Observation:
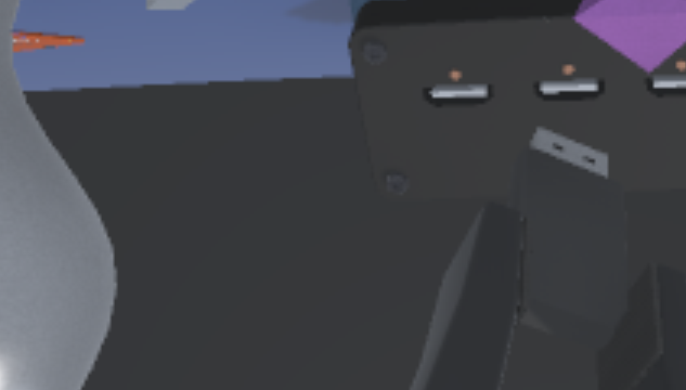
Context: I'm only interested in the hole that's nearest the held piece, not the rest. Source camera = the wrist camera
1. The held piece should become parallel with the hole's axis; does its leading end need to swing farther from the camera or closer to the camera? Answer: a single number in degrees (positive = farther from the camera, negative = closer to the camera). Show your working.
Leading end at (568, 149)
30 mm back along its center line: (566, 253)
If it were straight, that would be at (568, 257)
The difference has a component of 4.3 px closer to the camera
At about 4.65 px/mm, that's 4.3 / 4.65 = 0.9 mm
Its tail end leans asin(0.9 / 30) = 2° that way, so its leading end points farther from the camera
=> -2

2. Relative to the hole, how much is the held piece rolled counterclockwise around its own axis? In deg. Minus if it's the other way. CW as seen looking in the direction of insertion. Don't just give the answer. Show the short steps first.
Across its leading end, its midline runs from (533, 135) to (602, 163)
Matched to the hole, that would run from (530, 151) to (606, 148)
So it's rolled about 29° clockwise
=> -29

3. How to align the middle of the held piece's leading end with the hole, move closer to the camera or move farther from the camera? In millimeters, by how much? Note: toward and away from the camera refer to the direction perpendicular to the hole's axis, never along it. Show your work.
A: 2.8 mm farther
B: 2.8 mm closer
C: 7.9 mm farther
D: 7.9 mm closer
Leading end at (568, 149), hole at (569, 90)
Gap along the axis ≈ 24.4 mm
Pushed straight in, it lands at (568, 78)
Its miss has a component of 11.8 px closer to the camera
Scale that way ≈ 4.18 px/mm
Offset = 11.8 / 4.18 = 2.8 mm
=> A
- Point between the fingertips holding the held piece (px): (565, 279)
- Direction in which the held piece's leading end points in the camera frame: [0.01, -0.58, 0.81]
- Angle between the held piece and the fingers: 2°
